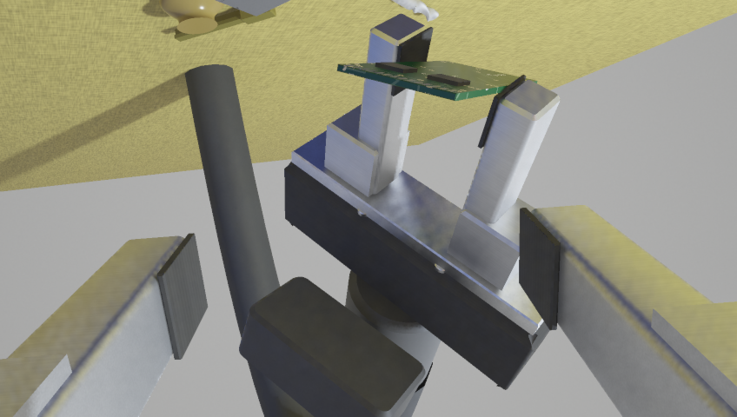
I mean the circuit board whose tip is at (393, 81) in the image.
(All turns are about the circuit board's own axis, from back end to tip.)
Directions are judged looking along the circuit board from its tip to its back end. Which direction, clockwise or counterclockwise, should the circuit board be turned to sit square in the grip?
Clockwise

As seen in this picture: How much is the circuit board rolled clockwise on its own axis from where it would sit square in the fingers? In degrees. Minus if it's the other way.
-14

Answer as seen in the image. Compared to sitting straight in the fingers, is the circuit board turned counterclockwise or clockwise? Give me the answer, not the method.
Counterclockwise

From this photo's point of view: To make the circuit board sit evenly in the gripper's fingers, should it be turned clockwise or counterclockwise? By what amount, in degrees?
14° clockwise
